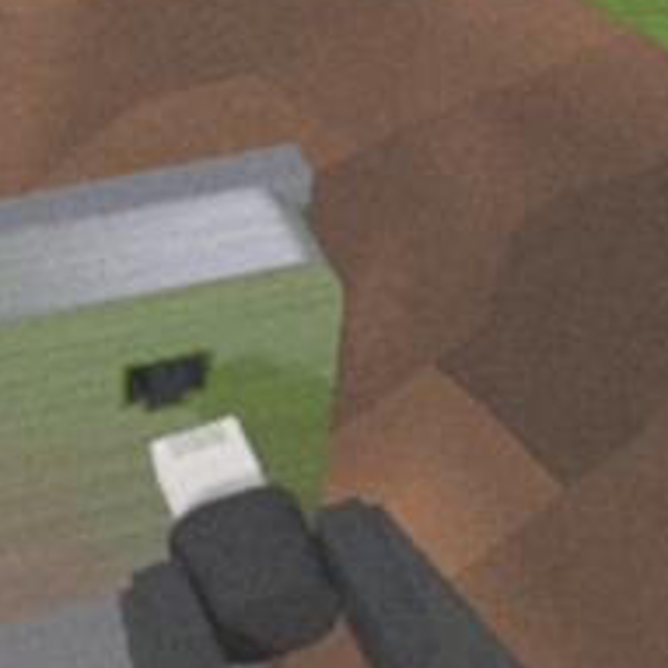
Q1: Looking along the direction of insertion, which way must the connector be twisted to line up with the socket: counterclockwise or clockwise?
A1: clockwise
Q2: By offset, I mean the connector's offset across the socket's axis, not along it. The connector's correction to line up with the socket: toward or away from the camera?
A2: Away
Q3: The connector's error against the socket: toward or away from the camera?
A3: Toward
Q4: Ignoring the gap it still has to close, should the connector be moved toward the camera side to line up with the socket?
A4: No
